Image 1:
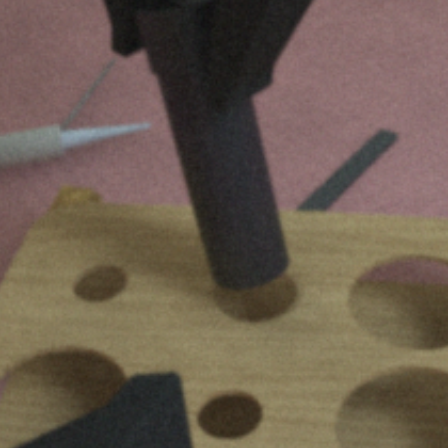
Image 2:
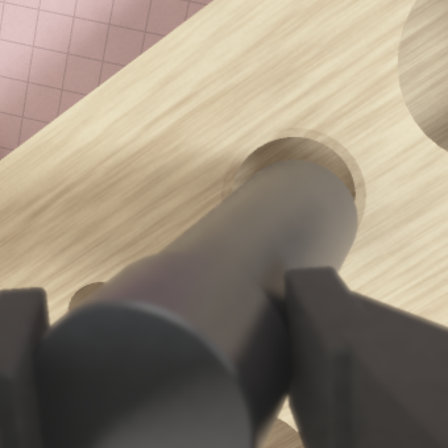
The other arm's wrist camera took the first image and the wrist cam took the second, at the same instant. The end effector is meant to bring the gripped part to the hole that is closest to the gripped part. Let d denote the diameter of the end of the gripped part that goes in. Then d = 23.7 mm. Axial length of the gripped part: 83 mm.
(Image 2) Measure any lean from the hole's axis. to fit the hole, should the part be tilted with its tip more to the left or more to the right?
left
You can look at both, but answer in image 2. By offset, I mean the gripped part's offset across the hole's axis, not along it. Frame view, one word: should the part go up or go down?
up
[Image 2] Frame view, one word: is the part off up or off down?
down
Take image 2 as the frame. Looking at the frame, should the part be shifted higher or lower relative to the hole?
Higher
